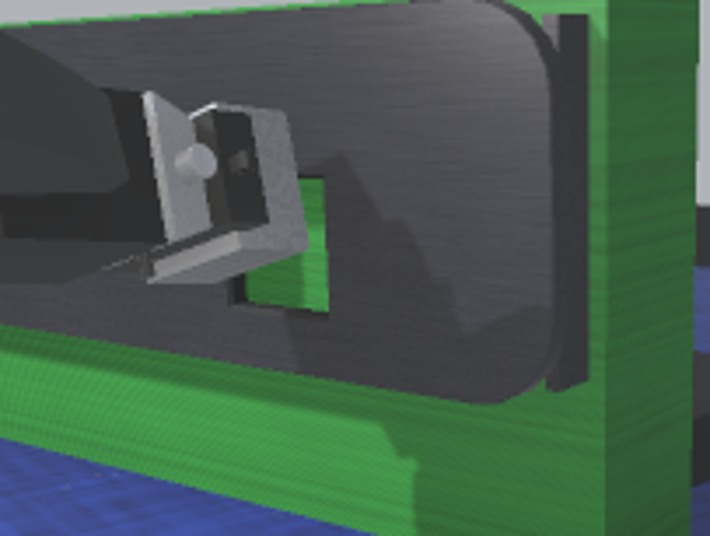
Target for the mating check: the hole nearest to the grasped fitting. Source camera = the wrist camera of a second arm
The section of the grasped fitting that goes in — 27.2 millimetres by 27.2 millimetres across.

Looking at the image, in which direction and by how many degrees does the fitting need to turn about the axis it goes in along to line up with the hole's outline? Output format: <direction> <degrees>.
clockwise 18
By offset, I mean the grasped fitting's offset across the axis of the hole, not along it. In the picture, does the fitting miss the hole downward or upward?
It misses upward in the picture.
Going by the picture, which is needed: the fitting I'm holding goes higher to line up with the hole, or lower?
lower
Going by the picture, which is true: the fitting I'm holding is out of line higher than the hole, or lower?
higher
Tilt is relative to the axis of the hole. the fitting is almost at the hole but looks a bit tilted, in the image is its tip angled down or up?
its tip is angled down.
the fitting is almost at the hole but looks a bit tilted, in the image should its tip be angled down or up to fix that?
its tip should be angled up.
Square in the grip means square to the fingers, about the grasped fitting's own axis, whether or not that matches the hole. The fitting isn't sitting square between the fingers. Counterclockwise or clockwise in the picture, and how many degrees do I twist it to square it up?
Counterclockwise, 7°
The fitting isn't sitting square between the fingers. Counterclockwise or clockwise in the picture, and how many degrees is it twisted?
Clockwise, 7°
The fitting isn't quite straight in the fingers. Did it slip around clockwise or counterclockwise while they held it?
It slipped around clockwise, 7 degrees.
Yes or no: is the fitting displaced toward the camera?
Yes
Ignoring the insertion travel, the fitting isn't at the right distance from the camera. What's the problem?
It's too close to the camera.
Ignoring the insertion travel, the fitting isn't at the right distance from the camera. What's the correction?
Move it farther from the camera.
